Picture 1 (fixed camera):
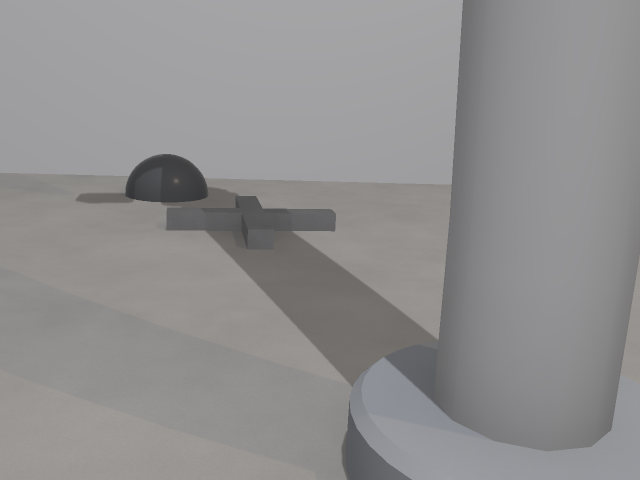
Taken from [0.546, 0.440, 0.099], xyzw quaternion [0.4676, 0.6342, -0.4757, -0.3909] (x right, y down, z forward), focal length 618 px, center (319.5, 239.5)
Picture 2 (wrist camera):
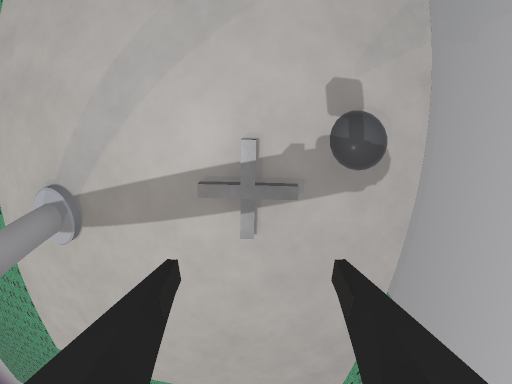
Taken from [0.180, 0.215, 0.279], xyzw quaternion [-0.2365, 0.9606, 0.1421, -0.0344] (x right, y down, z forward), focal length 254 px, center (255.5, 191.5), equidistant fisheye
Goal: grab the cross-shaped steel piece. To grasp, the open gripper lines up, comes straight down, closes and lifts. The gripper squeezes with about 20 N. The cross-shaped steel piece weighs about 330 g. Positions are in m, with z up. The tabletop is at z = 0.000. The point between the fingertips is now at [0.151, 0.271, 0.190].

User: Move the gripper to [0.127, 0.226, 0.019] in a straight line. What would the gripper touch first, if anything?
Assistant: Nothing
